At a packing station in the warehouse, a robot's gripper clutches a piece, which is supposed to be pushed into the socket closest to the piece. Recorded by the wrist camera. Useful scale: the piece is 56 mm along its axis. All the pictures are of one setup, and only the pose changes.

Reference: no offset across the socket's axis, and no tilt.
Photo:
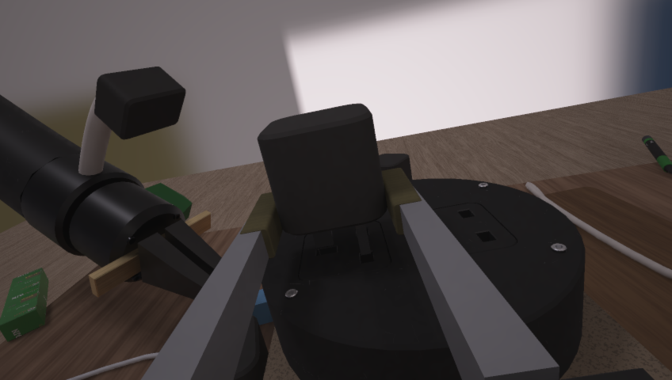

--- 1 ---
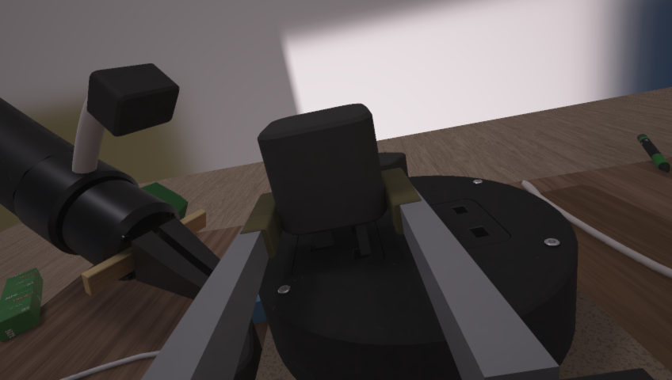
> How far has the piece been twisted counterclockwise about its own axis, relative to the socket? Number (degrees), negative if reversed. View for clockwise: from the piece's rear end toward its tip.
-0.4
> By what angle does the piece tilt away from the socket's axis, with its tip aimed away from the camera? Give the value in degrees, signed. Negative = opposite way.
0.0
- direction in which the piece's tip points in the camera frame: [0.20, 0.92, 0.33]
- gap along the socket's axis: 0.3 mm
